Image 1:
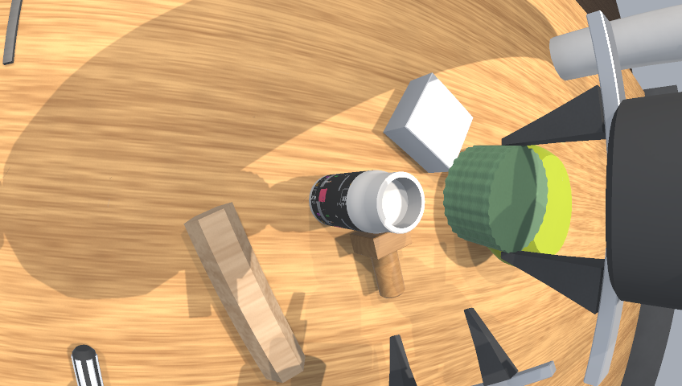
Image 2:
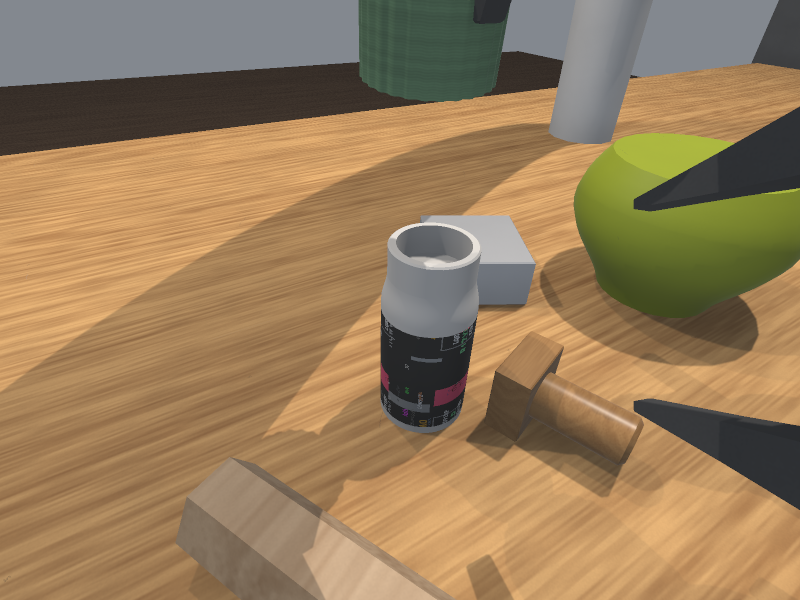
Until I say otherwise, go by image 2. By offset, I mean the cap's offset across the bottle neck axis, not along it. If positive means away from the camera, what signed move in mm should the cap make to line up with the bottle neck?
-1.6 mm

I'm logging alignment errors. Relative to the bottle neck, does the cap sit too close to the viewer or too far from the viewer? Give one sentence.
It sits too far from the viewer.

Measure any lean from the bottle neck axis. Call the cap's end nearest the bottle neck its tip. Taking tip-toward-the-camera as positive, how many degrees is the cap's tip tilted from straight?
-7 degrees

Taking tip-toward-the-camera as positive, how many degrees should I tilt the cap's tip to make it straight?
7 degrees

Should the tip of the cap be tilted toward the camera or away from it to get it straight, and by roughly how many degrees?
Toward the camera, 7°

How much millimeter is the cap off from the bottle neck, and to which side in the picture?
6.0 mm to the left
